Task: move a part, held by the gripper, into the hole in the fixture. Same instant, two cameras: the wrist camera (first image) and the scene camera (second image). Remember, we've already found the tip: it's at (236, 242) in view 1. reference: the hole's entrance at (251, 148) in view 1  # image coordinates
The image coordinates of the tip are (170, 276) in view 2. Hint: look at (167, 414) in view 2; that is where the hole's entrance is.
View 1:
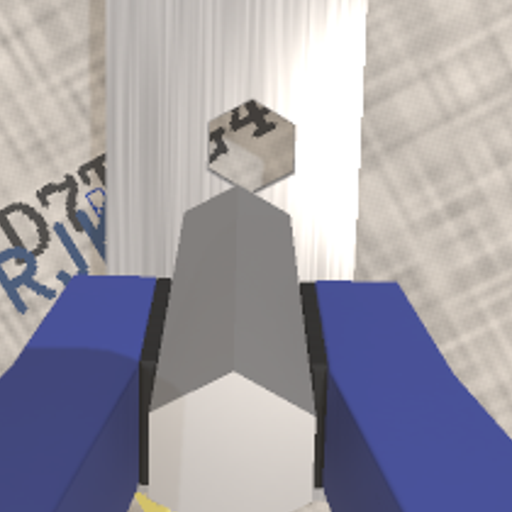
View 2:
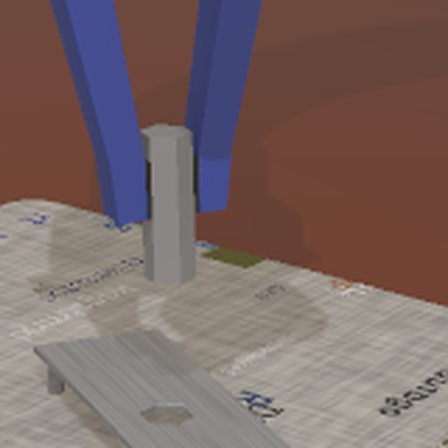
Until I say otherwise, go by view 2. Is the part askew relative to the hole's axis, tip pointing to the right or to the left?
Right
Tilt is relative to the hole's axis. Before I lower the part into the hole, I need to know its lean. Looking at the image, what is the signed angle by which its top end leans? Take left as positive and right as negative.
3°
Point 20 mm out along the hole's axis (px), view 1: (245, 182)
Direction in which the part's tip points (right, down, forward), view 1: [0.00, -0.22, 0.98]
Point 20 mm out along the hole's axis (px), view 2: (168, 353)
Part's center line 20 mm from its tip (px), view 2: (168, 212)
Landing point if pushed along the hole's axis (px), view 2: (166, 413)
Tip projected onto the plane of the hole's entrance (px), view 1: (251, 150)
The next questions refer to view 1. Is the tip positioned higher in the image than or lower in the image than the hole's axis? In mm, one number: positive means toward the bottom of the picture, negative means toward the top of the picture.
0
